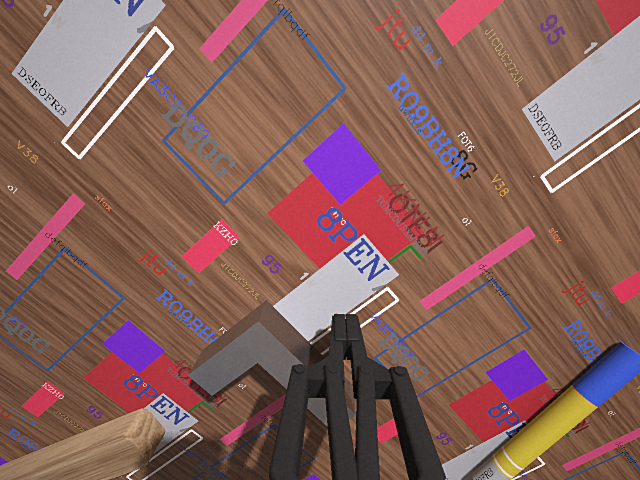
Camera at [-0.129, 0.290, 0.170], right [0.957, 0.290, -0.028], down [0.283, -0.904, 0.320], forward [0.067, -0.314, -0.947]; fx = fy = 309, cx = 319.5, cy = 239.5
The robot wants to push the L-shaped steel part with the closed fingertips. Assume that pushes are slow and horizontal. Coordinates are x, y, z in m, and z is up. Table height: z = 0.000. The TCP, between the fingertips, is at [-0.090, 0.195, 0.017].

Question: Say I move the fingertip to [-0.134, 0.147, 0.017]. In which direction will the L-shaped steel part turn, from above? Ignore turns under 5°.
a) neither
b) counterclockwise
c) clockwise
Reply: b

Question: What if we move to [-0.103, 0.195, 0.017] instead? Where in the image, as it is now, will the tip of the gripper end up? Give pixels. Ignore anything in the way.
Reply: [322, 317]

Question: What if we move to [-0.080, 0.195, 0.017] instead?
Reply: [361, 328]

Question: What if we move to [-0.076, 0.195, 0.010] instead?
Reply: [366, 323]

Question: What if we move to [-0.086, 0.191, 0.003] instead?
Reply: [347, 318]
